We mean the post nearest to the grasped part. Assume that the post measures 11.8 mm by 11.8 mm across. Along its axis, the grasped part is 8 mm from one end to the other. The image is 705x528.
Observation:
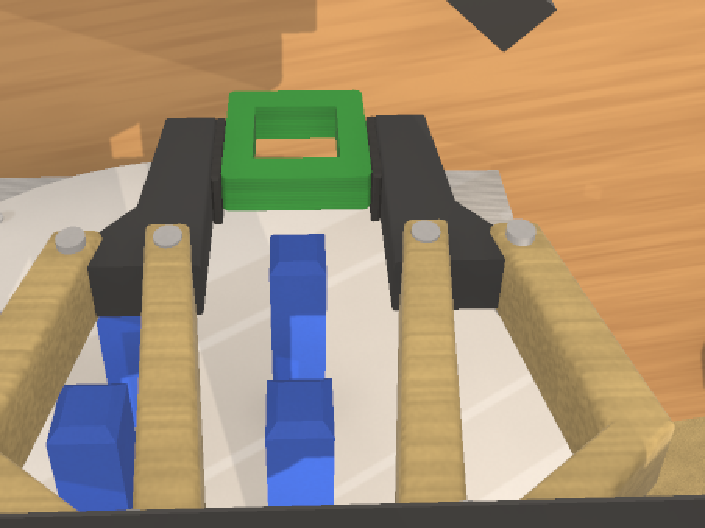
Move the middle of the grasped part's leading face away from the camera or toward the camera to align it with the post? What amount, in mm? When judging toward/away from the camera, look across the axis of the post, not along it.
Away, 1.7 mm
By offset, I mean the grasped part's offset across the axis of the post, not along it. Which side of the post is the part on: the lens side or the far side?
the lens side
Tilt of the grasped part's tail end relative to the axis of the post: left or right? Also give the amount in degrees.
Right, 0.2°
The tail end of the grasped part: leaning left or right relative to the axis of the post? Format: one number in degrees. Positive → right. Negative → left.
+0.2
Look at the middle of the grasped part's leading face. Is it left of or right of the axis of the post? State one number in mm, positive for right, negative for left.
-0.1
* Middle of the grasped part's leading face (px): [296, 163]
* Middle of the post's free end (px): [297, 247]
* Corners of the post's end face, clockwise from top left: [279, 234], [315, 233], [316, 260], [278, 261]
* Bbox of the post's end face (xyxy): [278, 233, 316, 261]
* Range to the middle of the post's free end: 19.0 cm
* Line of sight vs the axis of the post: 45.2°
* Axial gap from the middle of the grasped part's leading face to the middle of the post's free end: 23.9 mm
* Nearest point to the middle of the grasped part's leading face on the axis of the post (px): [296, 158]
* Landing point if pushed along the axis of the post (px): [297, 253]
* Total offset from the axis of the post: 1.7 mm
